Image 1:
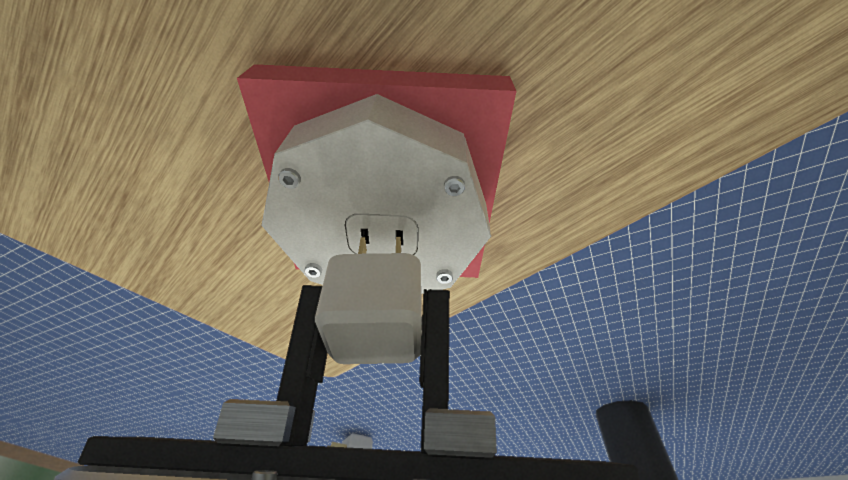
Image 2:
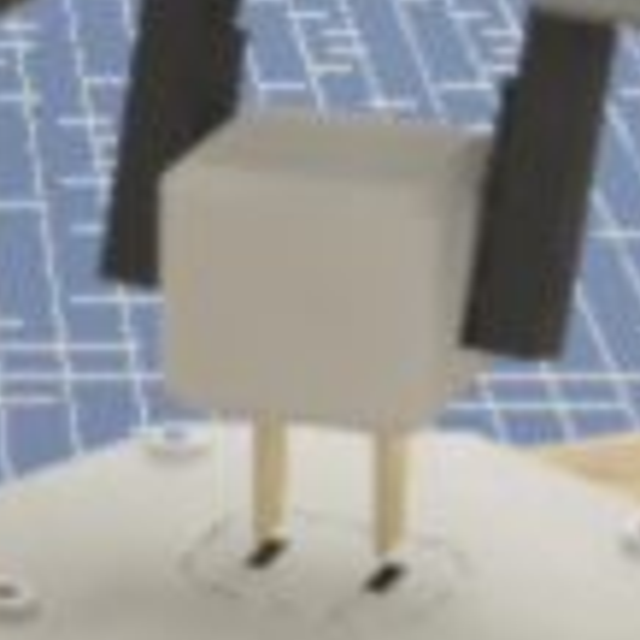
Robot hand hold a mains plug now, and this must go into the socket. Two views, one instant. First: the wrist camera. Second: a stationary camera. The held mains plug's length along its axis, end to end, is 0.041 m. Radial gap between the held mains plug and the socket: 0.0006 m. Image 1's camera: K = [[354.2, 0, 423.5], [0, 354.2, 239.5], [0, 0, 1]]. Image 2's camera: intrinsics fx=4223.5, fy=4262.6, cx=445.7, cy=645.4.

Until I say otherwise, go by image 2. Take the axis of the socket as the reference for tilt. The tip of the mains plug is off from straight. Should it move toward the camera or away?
away

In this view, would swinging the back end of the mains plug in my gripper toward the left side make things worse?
Yes

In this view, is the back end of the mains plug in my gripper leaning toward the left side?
Yes

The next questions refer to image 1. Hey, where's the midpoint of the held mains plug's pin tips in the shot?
(381, 242)

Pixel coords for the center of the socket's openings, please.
(382, 237)

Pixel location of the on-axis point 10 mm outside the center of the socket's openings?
(378, 256)

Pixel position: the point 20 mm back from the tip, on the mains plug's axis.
(377, 286)

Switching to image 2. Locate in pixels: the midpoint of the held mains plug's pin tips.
(328, 539)

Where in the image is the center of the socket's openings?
(325, 565)

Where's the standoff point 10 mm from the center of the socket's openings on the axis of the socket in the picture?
(330, 473)

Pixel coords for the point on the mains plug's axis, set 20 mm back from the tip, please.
(331, 349)

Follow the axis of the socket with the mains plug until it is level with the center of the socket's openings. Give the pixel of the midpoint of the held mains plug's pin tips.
(327, 564)

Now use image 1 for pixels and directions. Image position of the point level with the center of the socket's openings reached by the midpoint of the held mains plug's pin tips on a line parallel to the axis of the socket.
(382, 237)
